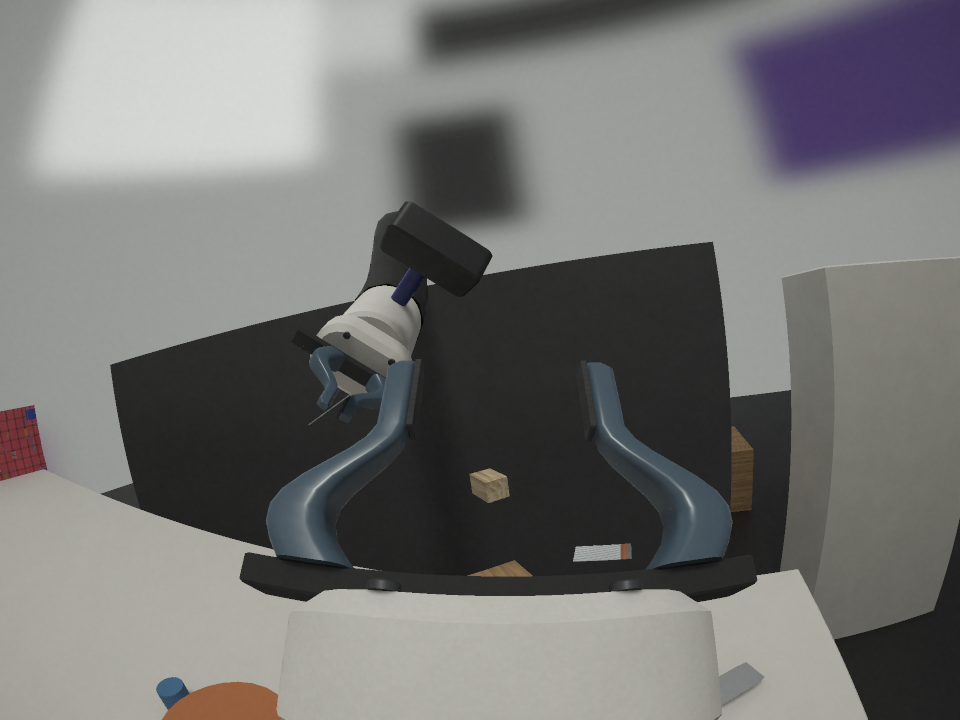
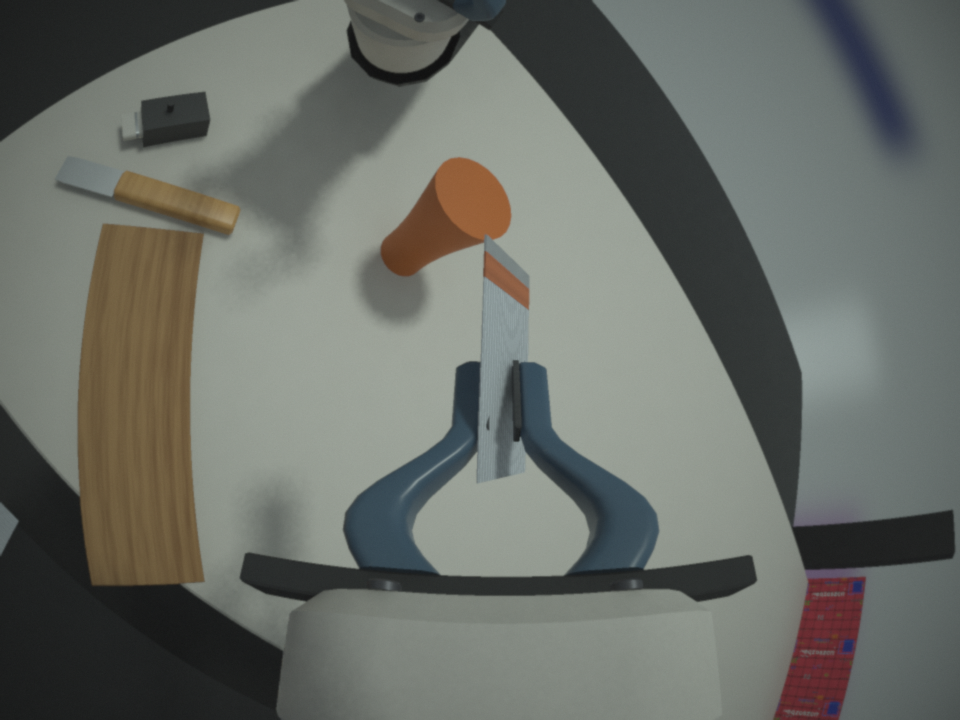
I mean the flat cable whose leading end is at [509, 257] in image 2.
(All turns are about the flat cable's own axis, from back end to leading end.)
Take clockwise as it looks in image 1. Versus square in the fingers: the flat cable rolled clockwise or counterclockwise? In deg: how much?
clockwise, 24.5°
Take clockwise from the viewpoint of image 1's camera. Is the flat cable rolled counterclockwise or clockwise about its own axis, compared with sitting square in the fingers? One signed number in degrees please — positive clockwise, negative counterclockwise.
24.5
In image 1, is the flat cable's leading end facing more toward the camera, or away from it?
toward
